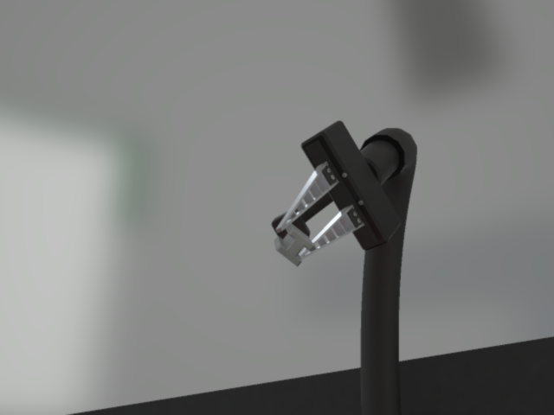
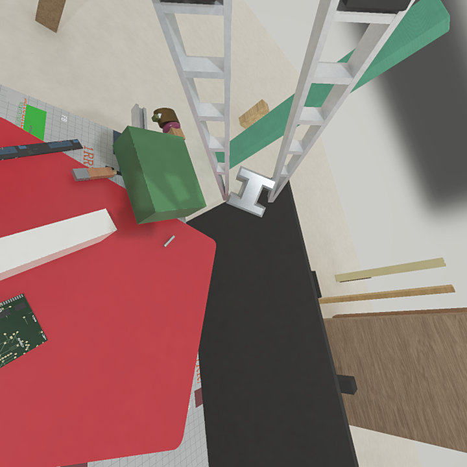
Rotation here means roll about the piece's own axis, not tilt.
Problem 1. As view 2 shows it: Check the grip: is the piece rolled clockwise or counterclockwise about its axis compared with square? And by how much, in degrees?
Clockwise, 20°
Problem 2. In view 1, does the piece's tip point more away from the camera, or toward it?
Toward
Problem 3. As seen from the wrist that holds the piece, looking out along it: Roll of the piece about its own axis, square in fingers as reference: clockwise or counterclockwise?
Clockwise
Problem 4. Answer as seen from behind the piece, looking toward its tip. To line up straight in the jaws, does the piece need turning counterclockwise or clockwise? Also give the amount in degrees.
Counterclockwise, 20°
